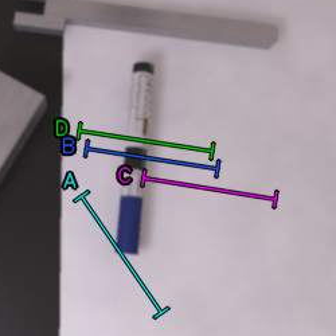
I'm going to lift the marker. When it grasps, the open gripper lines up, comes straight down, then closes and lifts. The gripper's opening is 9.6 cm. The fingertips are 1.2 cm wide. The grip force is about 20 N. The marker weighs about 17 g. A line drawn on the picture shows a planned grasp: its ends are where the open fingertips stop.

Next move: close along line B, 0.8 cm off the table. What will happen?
It's held firmly, and lifts cleanly.
